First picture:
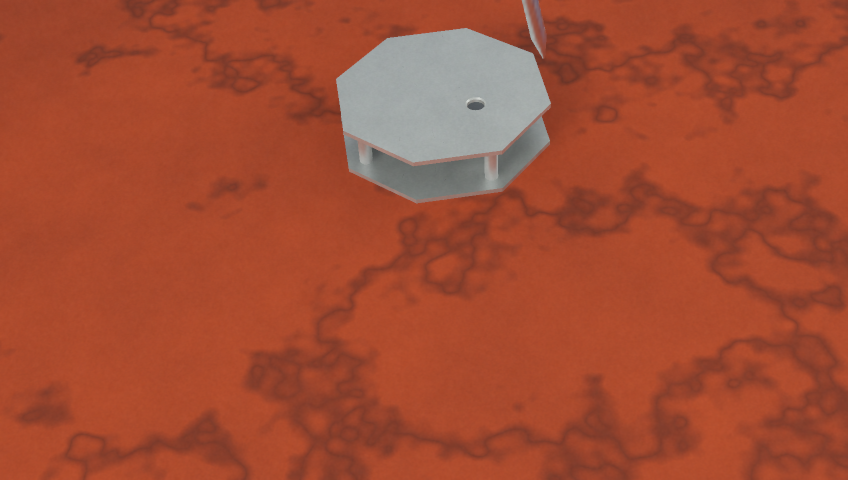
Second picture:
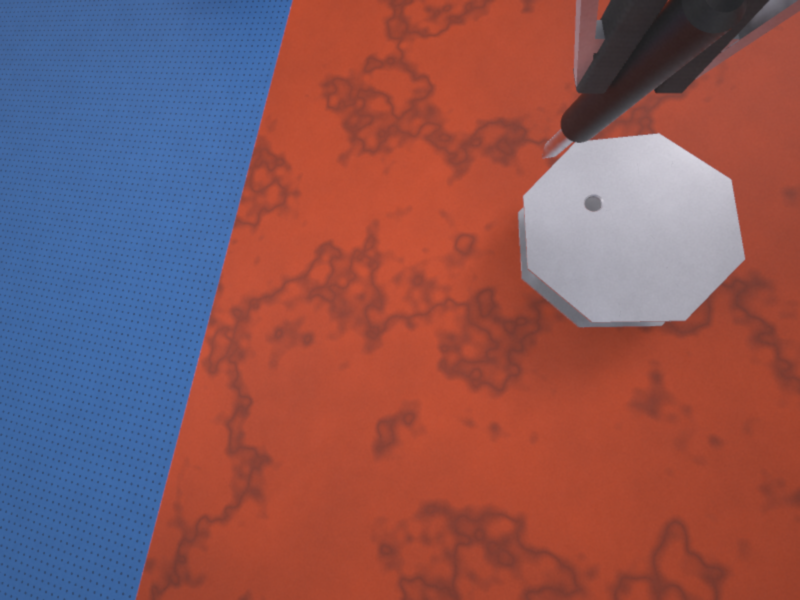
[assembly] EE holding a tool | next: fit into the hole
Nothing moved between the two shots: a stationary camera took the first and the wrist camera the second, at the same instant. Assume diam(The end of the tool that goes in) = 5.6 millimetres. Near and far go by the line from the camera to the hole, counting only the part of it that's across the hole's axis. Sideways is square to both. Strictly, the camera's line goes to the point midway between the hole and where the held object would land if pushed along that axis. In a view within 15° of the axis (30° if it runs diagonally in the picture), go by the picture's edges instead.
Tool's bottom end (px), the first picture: (543, 58)
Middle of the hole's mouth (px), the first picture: (475, 103)
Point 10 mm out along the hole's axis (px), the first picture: (475, 82)
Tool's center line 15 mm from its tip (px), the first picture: (534, 20)
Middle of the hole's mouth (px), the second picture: (593, 203)
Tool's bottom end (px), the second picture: (542, 157)
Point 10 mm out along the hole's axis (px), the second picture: (601, 192)
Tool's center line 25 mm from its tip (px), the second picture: (574, 127)
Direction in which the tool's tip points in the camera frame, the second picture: [0.00, -0.02, 1.00]
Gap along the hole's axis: 23.7 mm
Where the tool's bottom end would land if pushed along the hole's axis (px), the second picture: (532, 187)
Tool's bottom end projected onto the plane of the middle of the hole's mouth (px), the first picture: (542, 110)

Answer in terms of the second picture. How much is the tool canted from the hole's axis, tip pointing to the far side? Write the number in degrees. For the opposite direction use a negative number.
5

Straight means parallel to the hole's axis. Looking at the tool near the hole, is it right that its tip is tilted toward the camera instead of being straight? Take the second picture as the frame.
No

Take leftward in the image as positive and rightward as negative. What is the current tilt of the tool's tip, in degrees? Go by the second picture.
15°

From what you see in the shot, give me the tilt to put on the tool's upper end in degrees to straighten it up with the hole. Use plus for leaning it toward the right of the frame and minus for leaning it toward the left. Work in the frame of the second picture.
-15°

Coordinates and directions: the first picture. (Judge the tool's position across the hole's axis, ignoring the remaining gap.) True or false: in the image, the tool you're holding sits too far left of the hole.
False

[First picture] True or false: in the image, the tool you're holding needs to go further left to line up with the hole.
True
